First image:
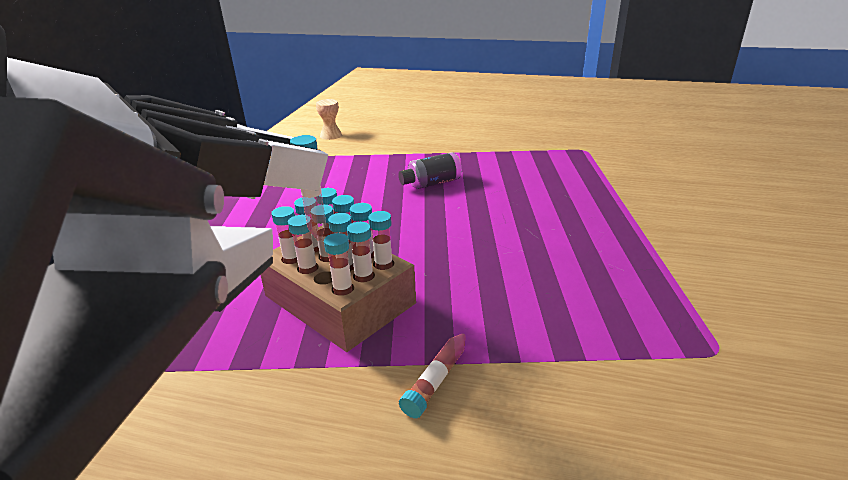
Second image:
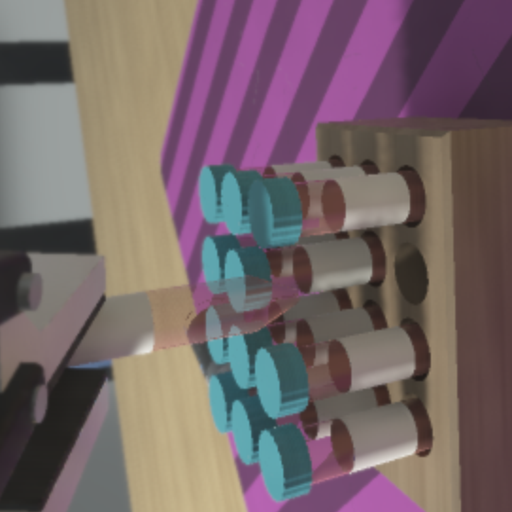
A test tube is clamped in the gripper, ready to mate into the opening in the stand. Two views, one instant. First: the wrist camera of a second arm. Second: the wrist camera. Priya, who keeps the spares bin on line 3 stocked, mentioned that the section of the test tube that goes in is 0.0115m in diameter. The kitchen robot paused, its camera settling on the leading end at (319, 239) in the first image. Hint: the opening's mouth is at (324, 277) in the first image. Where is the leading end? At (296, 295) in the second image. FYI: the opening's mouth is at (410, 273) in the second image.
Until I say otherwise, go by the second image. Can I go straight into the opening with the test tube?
Yes. It's lined up and straight, so slide it straight in.
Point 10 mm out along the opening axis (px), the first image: (322, 265)
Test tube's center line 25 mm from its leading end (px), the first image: (313, 203)
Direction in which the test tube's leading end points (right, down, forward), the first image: [0.02, 0.84, 0.54]
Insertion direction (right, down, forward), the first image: [0.02, 0.84, 0.54]
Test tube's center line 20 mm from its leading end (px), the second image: (206, 311)
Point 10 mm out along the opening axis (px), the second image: (373, 279)
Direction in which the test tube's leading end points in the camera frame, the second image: [0.89, -0.06, 0.45]
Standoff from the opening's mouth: 28.4 mm
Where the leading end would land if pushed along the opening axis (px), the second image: (409, 276)
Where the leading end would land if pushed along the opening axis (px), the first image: (325, 276)
